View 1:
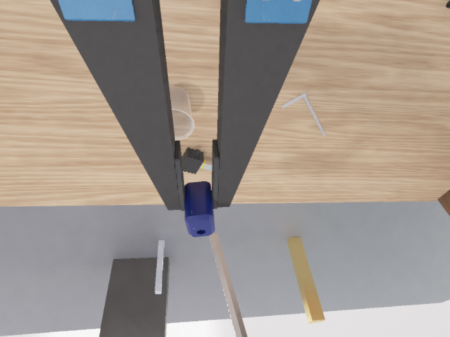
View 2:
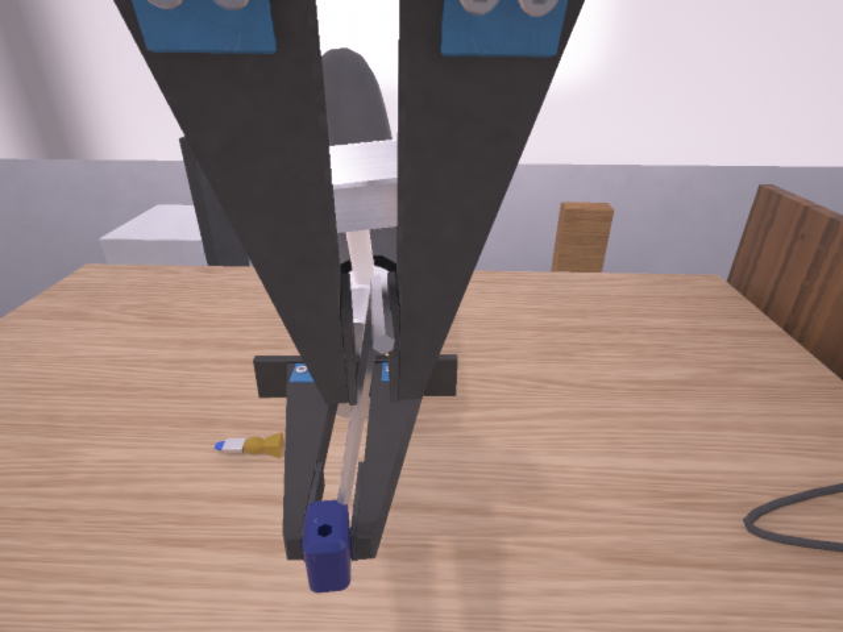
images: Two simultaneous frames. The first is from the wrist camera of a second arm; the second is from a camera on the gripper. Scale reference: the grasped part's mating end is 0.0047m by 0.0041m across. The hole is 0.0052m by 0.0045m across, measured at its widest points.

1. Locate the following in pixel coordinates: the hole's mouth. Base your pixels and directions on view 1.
[201, 232]

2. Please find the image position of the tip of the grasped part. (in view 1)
[213, 235]

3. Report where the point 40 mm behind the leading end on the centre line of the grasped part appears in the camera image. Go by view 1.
[239, 328]

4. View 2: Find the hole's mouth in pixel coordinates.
[324, 530]

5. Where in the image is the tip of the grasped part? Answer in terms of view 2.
[343, 499]

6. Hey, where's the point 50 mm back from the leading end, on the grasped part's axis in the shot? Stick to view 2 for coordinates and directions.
[364, 375]

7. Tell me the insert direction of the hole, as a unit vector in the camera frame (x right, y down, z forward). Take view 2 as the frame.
[-0.01, 0.87, 0.49]

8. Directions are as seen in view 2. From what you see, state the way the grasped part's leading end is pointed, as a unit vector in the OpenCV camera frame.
[-0.19, 0.86, 0.47]

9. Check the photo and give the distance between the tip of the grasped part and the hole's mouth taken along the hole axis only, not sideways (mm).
5.7 mm

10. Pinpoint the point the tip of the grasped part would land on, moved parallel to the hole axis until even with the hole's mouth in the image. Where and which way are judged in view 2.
[344, 511]

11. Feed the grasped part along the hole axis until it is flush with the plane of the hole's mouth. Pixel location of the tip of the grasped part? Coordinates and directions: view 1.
[212, 224]

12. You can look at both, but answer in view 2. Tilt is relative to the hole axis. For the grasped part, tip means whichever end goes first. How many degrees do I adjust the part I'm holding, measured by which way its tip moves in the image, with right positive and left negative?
10°

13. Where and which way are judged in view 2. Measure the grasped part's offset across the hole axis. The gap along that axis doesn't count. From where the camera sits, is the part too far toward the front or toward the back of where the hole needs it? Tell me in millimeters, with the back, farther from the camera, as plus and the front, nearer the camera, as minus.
+5.8 mm

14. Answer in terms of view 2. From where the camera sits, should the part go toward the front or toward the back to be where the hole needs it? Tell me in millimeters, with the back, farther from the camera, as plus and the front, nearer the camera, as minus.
-5.8 mm

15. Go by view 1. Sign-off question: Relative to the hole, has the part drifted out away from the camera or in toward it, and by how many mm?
In toward the camera, 6.9 mm

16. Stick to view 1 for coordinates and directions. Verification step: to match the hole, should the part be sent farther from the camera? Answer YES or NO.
YES

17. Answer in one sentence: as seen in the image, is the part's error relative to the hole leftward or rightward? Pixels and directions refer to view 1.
Its error is rightward.
